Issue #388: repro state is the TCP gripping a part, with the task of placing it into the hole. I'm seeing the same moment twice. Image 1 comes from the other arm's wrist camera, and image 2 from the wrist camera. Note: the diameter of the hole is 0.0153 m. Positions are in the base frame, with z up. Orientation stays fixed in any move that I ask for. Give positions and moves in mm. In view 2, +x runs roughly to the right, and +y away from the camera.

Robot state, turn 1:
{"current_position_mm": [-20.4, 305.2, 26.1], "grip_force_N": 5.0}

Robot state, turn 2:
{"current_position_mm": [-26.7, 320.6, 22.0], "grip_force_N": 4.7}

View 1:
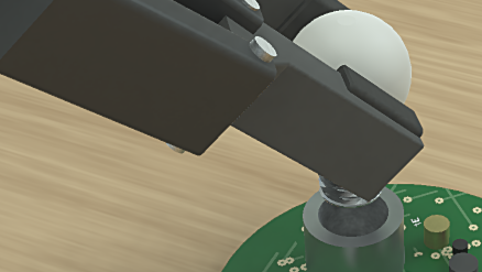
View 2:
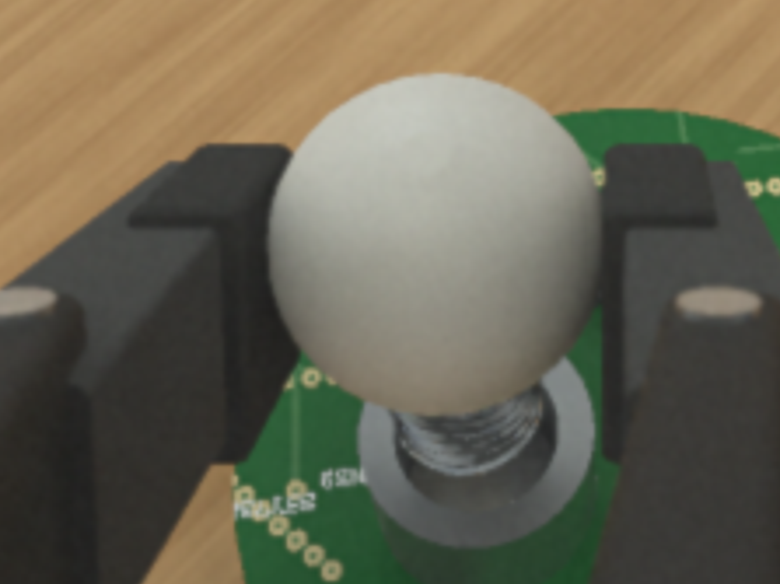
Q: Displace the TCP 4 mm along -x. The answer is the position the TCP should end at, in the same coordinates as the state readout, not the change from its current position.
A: [-30.7, 320.6, 22.0]
